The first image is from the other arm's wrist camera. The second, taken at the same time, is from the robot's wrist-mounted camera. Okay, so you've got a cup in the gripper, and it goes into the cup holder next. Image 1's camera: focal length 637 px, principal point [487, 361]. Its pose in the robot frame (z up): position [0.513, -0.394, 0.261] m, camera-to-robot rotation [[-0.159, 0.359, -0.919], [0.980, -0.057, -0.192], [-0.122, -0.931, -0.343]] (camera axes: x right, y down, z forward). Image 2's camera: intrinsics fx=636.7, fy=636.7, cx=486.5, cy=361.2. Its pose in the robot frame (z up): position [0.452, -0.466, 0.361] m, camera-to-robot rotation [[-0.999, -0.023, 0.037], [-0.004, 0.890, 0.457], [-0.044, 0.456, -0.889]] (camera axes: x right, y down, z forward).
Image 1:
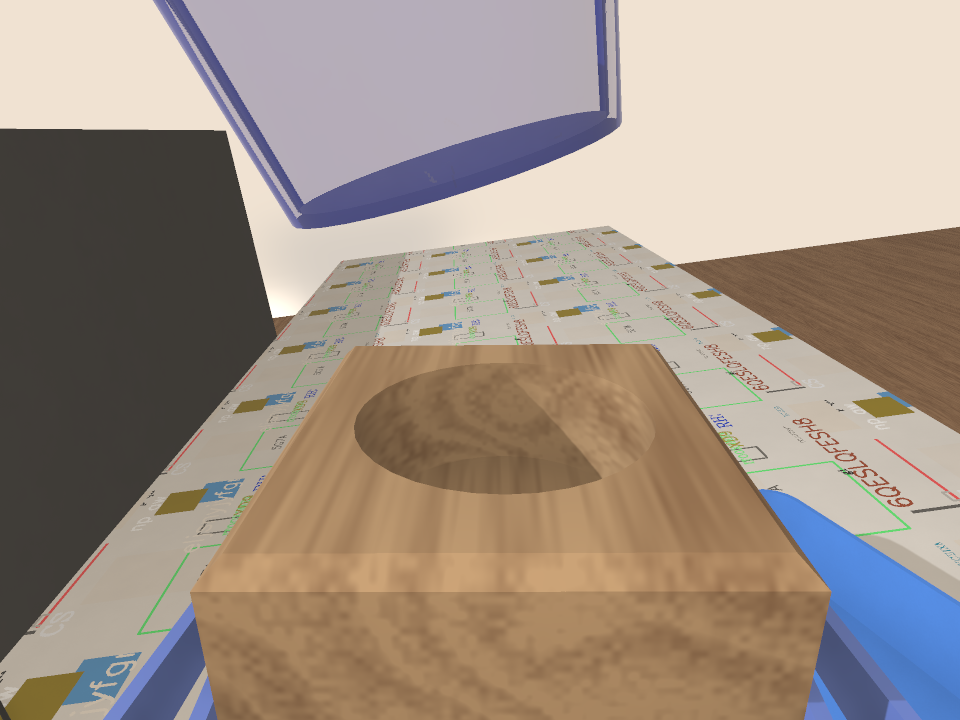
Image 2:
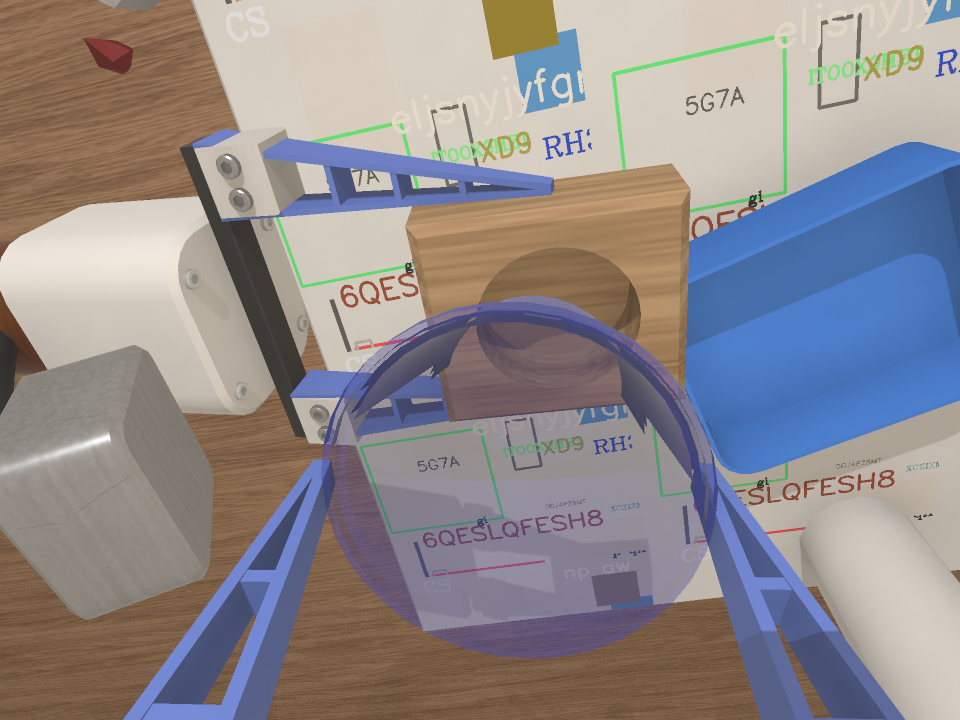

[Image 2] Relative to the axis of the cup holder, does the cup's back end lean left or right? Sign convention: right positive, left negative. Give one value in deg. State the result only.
-4
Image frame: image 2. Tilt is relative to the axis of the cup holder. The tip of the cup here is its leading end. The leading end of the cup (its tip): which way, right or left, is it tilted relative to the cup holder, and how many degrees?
Right, 4°
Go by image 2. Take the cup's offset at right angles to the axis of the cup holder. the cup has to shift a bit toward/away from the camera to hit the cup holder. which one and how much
away, 4.9 mm
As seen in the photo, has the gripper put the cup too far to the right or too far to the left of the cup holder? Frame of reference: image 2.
It has put it too far to the left.
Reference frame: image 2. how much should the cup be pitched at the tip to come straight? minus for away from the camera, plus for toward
+15°
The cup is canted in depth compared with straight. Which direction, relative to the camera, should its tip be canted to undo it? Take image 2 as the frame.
Toward the camera
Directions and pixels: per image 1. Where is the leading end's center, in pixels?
[454, 169]
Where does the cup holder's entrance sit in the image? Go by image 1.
[503, 414]
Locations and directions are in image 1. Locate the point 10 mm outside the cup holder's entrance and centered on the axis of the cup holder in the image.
[503, 339]
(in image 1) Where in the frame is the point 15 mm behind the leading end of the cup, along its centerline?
[405, 7]
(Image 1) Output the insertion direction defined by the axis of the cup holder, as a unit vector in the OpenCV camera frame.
[0.01, 0.94, 0.35]
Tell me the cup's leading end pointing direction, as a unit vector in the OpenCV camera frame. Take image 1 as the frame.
[0.28, 0.87, 0.39]
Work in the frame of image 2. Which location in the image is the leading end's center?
[533, 385]
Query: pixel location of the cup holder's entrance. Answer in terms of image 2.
[557, 323]
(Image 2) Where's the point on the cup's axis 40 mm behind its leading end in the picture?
[511, 495]
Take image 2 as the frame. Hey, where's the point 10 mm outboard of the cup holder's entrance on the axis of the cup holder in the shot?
[560, 346]
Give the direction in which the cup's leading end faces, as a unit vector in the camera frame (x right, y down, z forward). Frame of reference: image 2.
[0.14, -0.31, 0.94]
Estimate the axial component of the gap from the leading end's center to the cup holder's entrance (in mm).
30.3 mm
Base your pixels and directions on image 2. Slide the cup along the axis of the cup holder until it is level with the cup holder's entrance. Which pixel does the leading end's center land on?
[529, 307]
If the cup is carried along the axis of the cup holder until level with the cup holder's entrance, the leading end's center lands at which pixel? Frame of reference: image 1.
[462, 436]
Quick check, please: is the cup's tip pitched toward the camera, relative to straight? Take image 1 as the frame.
No
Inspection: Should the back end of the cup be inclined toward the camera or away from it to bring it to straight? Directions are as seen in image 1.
The back end should be inclined 4° away from the camera.
